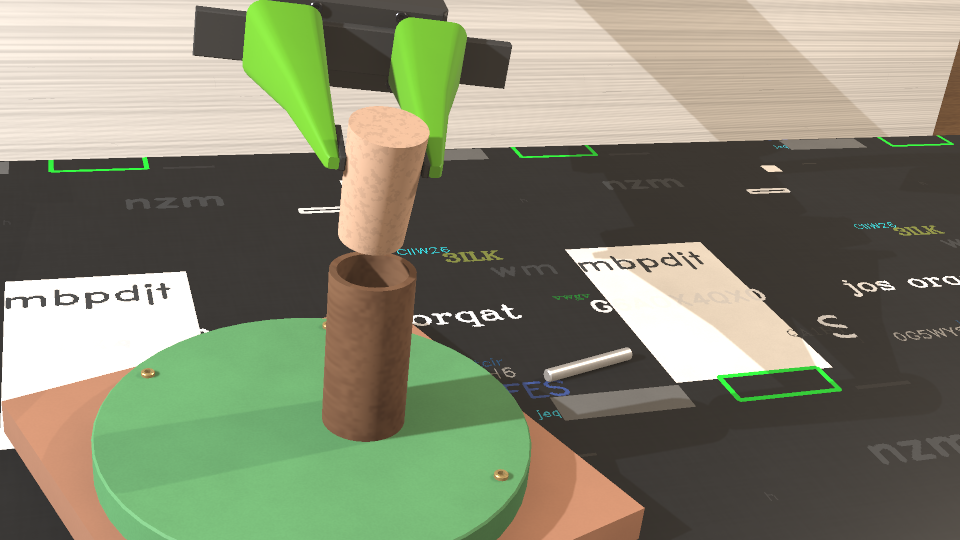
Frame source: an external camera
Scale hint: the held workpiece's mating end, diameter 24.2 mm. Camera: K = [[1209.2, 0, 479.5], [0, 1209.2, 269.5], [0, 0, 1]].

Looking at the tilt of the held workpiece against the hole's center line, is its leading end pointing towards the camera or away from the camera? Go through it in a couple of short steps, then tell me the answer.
If it were straight, the held workpiece would be seen about 64° from end-on
It's seen about 56° from end-on
Its top leans 64 - 56 = 8° towards the camera, so its leading end points away from the camera
Final answer: Away

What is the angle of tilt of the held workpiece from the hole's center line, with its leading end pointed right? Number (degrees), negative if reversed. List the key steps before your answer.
Leading end at [371, 235]
30 mm back along its center line: [383, 159]
If it were straight, that would be at [376, 152]
The difference has a component of 7.8 px right
At about 3.13 px/mm, that's 7.8 / 3.13 = 2.5 mm
Its top leans asin(2.5 / 30) = 5° that way, so its leading end points left
Final answer: -5

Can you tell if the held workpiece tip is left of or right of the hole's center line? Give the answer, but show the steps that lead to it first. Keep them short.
Leading end at [371, 235], hole at [373, 270]
Gap along the axis ≈ 12.8 mm
Pushed straight in, it lands at [368, 269]
Its miss has a component of 4.2 px left
Scale that way ≈ 2.97 px/mm
Offset = 4.2 / 2.97 = 1.4 mm
Final answer: Left
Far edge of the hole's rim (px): [374, 254]
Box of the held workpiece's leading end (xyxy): [338, 217, 403, 255]
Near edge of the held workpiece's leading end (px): [369, 254]
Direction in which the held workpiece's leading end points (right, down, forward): [-0.19, 0.80, 0.57]
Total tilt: 10°
